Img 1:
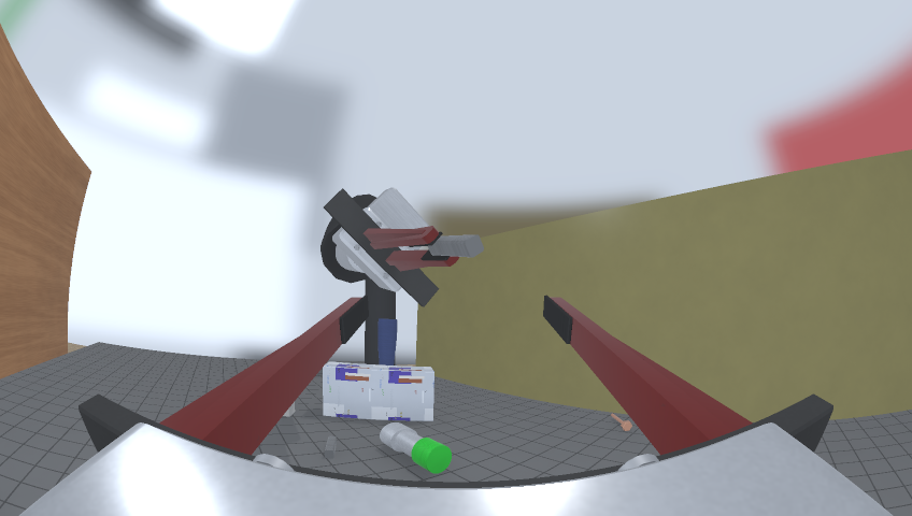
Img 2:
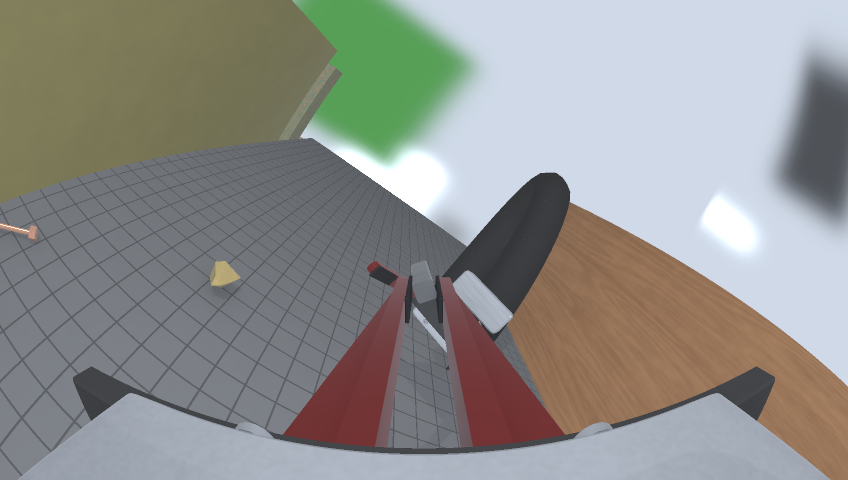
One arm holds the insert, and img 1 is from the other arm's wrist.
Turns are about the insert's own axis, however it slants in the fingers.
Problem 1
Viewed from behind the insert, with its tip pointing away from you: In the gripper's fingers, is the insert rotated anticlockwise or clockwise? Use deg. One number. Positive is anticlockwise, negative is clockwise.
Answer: 19
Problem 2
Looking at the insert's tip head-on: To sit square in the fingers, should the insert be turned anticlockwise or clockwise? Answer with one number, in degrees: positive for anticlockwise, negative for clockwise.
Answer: 19
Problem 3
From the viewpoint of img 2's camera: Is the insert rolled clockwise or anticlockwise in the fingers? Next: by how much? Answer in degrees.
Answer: anticlockwise, 19°
